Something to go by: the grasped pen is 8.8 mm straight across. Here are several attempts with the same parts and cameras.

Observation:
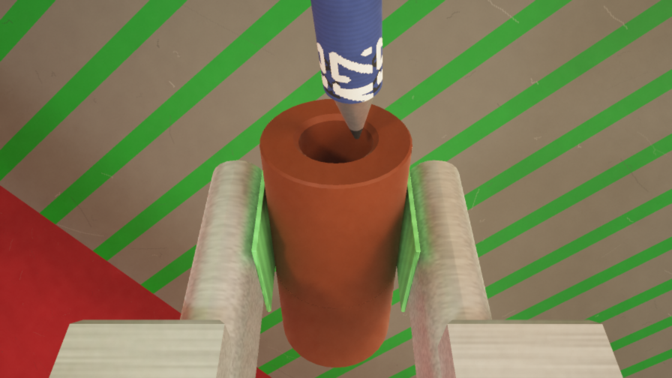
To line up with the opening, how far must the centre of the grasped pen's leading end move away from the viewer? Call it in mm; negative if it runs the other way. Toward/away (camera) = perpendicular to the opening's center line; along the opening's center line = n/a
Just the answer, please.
+0.9
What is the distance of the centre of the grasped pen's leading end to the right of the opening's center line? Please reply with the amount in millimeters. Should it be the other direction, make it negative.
+3.6
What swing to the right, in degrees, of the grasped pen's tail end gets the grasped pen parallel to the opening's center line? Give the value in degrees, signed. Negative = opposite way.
+5
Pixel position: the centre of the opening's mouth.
(335, 136)
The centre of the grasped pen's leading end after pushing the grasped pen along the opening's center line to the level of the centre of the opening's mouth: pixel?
(356, 140)
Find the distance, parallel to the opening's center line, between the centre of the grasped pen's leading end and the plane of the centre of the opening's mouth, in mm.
0.6 mm

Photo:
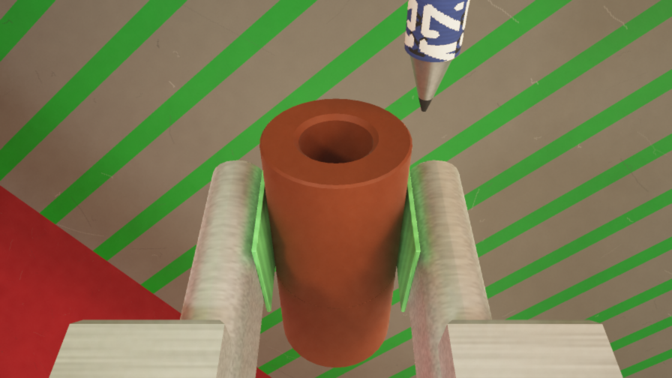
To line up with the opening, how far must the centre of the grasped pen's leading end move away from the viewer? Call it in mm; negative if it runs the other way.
-7.2
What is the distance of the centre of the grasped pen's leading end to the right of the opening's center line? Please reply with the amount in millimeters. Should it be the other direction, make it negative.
+15.0
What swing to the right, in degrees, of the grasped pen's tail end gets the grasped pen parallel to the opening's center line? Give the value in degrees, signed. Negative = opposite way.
+1
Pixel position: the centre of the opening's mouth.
(335, 136)
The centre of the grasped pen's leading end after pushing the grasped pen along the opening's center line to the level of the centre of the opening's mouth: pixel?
(422, 119)
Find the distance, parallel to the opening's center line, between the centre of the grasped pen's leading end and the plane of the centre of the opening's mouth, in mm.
1.9 mm

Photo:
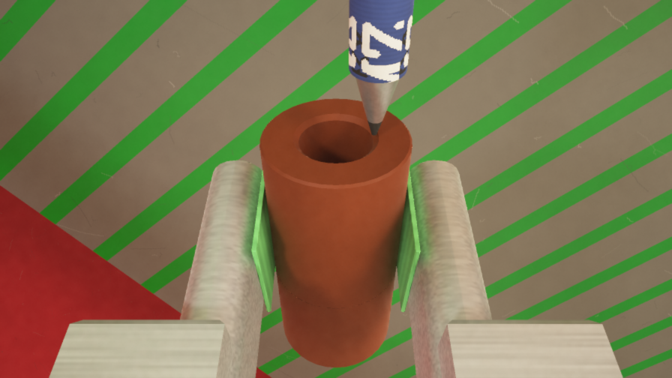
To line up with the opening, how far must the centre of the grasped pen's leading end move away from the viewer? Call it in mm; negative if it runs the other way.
+0.1
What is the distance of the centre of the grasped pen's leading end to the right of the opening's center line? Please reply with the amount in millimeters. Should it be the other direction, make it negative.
+6.5
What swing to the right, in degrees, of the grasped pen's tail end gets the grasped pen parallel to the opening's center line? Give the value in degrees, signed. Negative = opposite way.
+1
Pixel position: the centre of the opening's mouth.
(335, 136)
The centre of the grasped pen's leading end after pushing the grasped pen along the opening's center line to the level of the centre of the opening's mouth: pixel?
(373, 138)
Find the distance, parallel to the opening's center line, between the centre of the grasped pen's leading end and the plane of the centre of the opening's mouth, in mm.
0.9 mm

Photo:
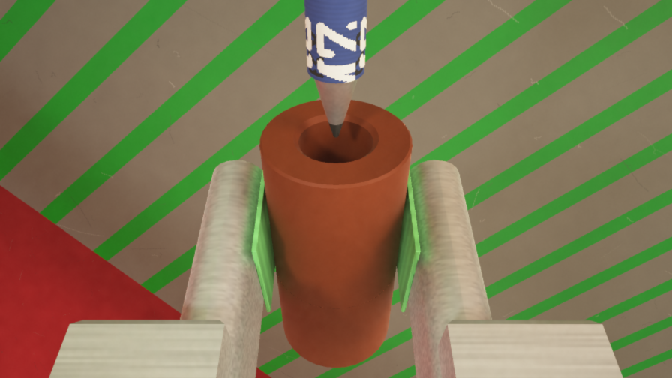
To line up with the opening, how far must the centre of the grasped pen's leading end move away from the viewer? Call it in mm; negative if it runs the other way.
0.0
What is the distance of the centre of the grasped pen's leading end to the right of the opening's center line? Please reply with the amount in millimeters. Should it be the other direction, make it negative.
0.0
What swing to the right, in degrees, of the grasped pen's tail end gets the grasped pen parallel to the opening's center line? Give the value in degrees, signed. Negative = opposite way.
0
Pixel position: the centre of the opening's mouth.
(335, 136)
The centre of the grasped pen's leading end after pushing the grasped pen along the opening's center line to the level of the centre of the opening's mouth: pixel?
(335, 136)
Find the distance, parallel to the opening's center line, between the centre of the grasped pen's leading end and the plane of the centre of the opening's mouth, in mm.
0.2 mm

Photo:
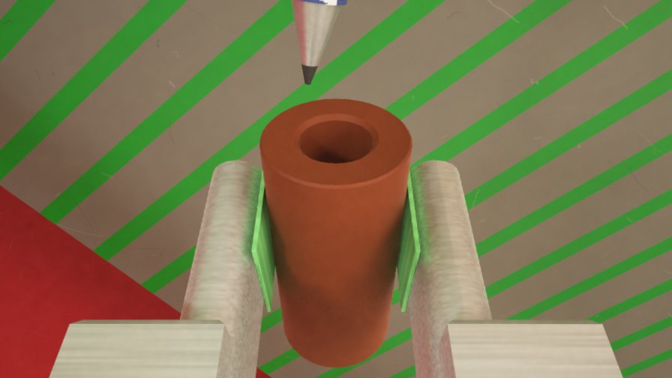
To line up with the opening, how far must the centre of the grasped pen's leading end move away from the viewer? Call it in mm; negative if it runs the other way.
+0.2
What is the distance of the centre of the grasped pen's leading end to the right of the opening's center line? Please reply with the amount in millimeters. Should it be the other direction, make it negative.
-4.5
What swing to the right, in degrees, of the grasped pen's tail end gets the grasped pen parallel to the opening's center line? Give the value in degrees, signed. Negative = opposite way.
-8
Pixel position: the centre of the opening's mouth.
(335, 136)
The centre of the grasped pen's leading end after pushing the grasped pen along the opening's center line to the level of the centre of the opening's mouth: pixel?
(310, 137)
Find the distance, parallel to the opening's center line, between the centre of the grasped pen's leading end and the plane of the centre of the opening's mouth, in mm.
10.3 mm

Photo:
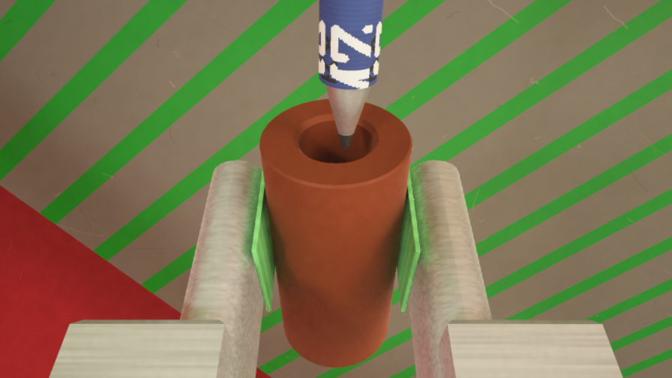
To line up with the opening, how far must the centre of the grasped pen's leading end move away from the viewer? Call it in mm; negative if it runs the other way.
+3.5
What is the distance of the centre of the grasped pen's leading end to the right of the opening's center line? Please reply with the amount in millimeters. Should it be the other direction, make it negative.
+1.6
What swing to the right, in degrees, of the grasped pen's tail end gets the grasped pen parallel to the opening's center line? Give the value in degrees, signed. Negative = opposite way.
-1
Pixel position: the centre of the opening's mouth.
(335, 136)
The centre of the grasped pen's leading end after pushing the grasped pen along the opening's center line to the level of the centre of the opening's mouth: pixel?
(345, 149)
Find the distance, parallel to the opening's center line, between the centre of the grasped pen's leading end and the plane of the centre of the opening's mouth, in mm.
0.2 mm

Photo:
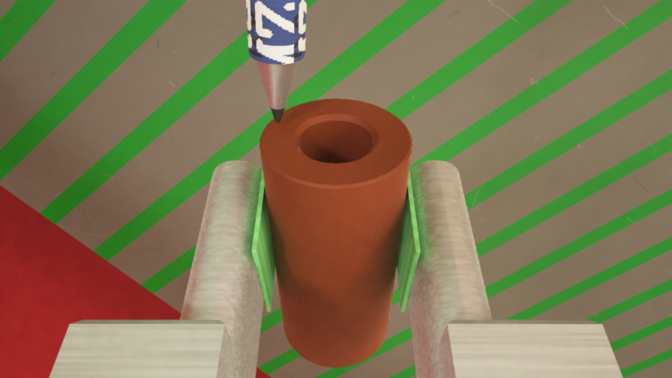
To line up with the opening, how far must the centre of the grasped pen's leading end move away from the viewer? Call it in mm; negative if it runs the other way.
-3.3
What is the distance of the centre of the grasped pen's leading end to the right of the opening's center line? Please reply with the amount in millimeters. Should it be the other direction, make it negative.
-9.9
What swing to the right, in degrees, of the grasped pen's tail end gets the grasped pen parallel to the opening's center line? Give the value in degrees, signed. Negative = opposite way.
-4
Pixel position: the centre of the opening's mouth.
(335, 136)
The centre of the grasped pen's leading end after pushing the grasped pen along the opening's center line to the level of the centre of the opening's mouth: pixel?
(278, 128)
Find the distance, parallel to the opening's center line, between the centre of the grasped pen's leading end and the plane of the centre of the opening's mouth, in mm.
1.4 mm
